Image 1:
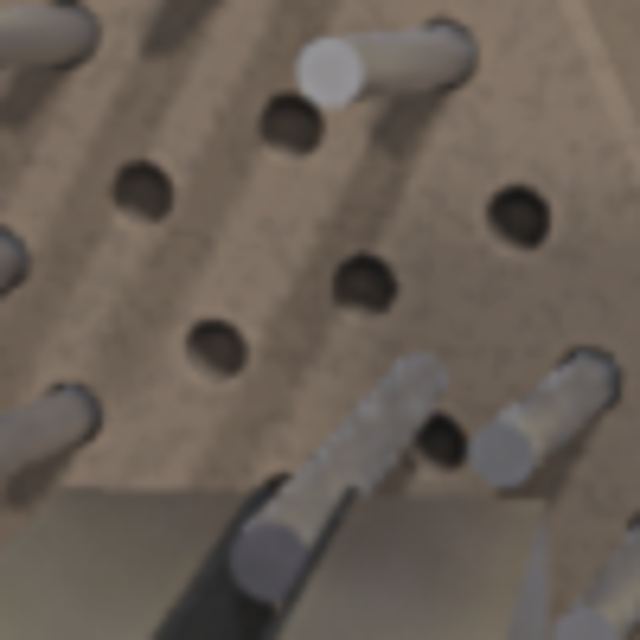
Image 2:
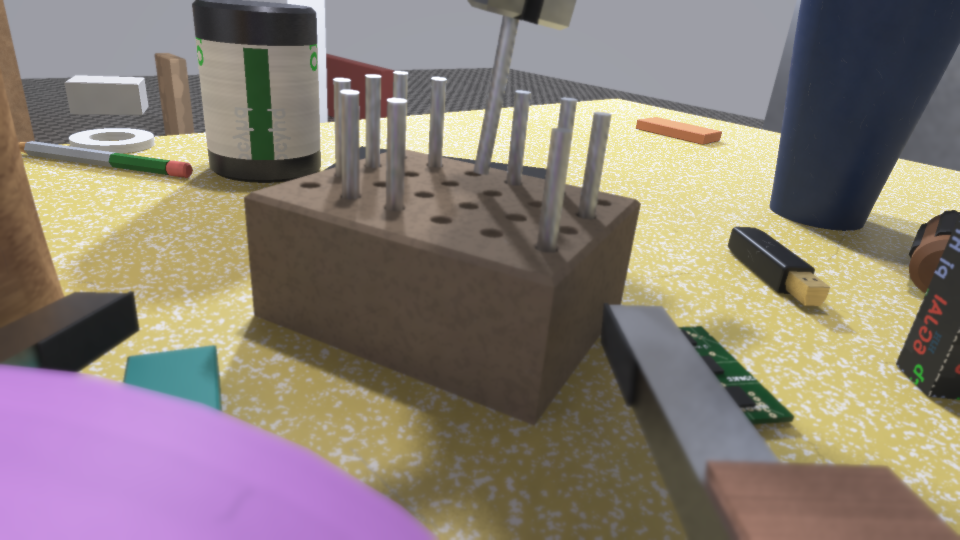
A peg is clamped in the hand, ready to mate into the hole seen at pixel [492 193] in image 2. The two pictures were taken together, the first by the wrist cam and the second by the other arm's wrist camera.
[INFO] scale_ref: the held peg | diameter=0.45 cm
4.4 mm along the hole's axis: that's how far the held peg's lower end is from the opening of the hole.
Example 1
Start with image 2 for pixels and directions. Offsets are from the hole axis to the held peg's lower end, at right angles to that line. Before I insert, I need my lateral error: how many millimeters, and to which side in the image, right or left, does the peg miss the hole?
3.9 mm, left
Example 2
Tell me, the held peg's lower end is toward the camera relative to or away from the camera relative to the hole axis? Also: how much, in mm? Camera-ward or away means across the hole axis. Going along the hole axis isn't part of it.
away, 4.9 mm
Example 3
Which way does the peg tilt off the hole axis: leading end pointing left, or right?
left
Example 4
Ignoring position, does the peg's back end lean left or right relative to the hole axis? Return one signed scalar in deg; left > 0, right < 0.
-6.2
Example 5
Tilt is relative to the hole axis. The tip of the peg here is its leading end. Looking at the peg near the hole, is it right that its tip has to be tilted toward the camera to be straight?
No
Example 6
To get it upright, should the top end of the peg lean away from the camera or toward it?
toward
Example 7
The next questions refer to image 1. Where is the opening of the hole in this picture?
(434, 445)
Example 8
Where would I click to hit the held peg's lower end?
(419, 380)
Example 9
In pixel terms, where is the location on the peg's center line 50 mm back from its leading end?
(283, 545)
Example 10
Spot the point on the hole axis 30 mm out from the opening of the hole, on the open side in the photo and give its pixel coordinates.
(309, 538)
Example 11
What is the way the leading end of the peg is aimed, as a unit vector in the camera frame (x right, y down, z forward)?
[0.02, -0.19, 0.98]
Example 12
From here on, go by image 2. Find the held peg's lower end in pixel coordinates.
(481, 172)
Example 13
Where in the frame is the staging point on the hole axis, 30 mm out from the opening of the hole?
(502, 85)
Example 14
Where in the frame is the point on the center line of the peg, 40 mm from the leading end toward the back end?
(509, 27)
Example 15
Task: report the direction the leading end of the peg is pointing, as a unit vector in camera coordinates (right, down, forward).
[-0.19, 0.92, 0.33]
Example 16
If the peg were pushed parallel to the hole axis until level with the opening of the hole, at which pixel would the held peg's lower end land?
(479, 187)
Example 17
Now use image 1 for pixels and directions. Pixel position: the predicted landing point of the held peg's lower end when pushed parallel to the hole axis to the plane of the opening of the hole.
(435, 370)
